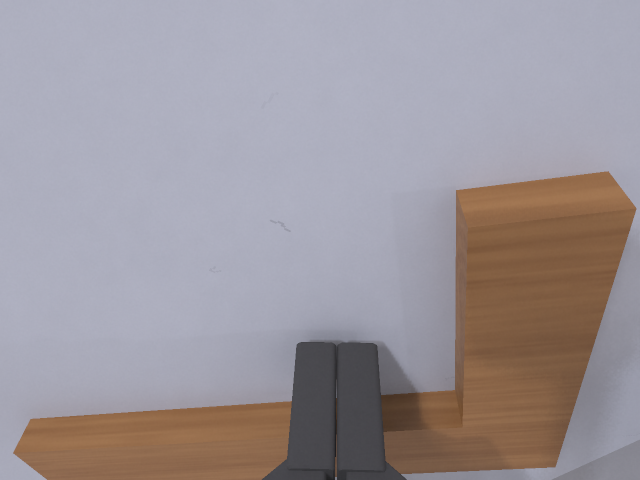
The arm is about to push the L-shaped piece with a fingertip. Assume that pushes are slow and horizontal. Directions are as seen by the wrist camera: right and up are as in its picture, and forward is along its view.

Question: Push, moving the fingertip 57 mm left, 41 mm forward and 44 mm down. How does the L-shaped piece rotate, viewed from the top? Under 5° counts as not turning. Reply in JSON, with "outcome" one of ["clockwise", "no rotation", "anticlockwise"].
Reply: {"outcome": "anticlockwise"}

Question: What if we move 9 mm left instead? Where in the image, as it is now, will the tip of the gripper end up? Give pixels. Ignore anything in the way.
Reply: (303, 372)

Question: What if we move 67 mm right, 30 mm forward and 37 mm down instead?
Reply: (539, 460)
